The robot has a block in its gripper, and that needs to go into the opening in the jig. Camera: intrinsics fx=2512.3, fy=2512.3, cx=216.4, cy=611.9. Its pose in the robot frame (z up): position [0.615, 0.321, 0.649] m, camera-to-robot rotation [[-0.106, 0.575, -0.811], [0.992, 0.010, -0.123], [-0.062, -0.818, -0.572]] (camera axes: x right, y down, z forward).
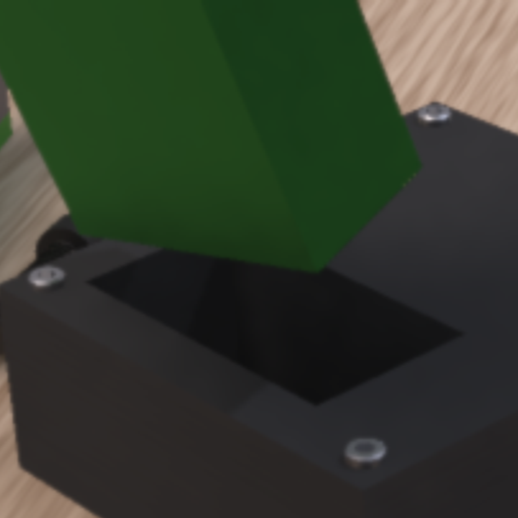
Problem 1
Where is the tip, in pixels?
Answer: [247, 205]
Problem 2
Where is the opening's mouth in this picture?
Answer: [269, 307]
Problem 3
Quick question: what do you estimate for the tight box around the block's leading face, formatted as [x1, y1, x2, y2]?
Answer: [87, 145, 417, 272]
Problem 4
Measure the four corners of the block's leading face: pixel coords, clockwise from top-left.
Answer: [87, 235], [184, 145], [417, 173], [318, 272]
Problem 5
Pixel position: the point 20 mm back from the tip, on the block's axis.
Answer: [194, 86]
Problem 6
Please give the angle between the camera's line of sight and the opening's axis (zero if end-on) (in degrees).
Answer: 62
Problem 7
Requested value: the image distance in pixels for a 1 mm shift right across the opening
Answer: 6.9
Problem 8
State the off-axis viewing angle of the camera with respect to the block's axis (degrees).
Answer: 62
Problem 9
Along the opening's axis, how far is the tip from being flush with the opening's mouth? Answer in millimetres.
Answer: 16.5 mm
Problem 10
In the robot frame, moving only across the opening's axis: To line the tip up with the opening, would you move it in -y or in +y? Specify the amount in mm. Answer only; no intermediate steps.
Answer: 2.3 mm +y
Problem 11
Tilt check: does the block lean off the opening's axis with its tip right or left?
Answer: Right
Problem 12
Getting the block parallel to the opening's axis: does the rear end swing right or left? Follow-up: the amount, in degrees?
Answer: 18° right
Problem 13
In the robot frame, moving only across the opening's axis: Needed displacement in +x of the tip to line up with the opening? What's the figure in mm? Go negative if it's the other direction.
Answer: -0.6
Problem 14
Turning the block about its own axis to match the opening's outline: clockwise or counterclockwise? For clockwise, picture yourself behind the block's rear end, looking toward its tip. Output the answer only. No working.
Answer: Clockwise
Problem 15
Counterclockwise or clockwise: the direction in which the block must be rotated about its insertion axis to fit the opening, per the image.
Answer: clockwise
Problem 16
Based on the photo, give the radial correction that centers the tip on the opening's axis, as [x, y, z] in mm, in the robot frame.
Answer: [-0.6, 2.3, 0.0]
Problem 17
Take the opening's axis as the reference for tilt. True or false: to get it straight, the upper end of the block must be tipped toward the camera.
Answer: False
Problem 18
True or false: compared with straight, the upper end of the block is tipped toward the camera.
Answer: True
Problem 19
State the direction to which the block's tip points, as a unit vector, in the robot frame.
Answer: [-0.10, 0.30, -0.95]
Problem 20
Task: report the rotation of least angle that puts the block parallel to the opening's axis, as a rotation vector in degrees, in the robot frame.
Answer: [-18, -6, 0]
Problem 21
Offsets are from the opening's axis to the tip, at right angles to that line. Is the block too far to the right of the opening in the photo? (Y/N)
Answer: N
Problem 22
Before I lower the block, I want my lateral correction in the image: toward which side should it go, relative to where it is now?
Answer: The right.
